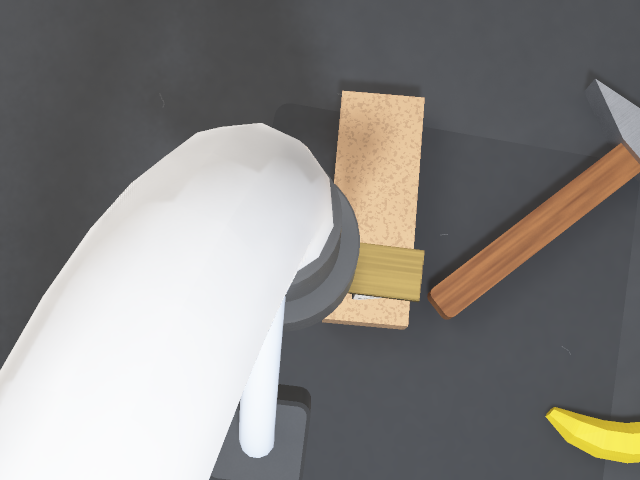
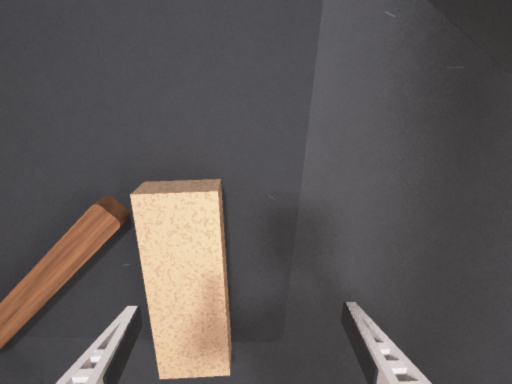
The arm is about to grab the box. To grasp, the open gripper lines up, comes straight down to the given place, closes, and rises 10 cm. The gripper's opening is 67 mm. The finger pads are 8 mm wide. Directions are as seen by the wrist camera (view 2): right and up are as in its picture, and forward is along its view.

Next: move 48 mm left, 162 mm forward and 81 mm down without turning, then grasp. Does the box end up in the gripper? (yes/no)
yes

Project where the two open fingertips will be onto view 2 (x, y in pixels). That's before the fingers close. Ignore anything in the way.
[155, 334] and [234, 332]
